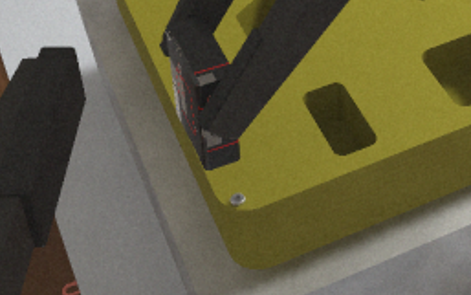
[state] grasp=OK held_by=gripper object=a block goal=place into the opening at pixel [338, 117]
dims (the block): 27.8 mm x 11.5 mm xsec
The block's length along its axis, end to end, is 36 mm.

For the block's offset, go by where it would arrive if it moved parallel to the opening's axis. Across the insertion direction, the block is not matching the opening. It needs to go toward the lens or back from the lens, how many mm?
Back from the lens, 12.0 mm.

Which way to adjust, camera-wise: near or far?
Far.

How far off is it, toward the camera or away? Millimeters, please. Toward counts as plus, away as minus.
+12.0 mm

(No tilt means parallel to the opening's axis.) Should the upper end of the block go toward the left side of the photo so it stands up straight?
Yes

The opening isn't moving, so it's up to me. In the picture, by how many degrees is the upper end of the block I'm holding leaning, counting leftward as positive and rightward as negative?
-5°

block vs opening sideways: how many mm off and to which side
41.8 mm, left

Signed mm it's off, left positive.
41.8 mm
